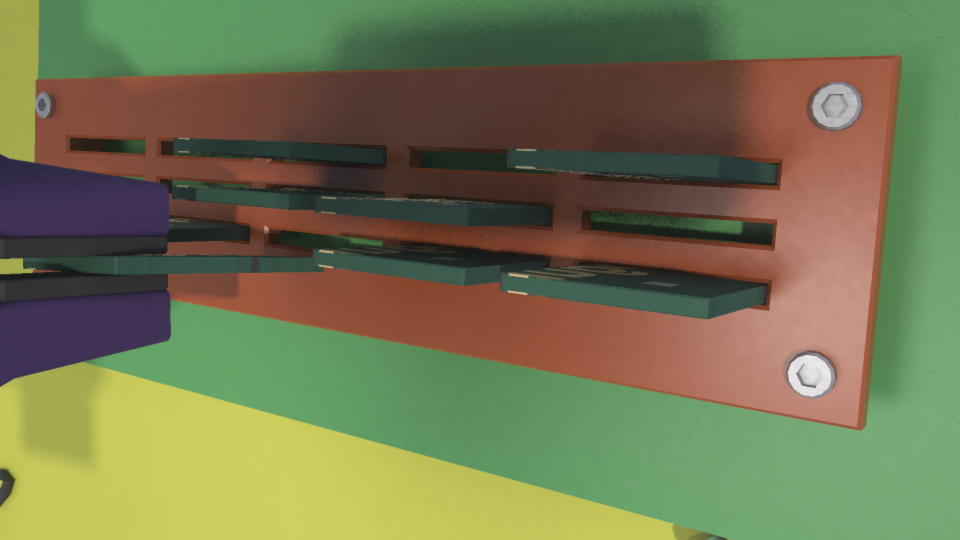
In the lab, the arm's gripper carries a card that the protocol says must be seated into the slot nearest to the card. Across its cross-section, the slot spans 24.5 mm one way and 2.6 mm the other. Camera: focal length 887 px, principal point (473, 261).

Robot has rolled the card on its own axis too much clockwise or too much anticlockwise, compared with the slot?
anticlockwise
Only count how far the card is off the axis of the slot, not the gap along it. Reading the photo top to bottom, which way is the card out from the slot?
Toward the bottom
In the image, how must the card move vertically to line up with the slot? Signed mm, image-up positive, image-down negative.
+2.8 mm
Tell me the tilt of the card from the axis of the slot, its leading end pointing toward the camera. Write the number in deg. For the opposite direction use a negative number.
6
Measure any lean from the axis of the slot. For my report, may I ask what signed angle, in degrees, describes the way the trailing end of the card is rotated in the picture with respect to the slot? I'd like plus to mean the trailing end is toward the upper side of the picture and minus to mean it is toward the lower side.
+3°
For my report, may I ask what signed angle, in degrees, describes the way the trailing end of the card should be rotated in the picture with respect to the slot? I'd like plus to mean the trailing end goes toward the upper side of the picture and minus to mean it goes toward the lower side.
-3°
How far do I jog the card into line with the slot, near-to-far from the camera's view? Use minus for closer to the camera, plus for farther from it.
-2.6 mm
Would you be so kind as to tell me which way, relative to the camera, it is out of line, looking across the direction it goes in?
Away from the camera
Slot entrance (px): (320, 242)
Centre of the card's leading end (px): (272, 262)
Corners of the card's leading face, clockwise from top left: (226, 254), (325, 257), (325, 272), (226, 267)
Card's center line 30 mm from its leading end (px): (81, 263)
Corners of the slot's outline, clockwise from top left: (266, 228), (380, 241), (379, 257), (265, 243)
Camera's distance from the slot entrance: 14.3 cm
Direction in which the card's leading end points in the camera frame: [0.64, 0.00, 0.77]
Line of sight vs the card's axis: 52°
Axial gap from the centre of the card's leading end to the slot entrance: 7.8 mm
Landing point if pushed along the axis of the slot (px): (309, 260)
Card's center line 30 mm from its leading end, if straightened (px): (94, 273)
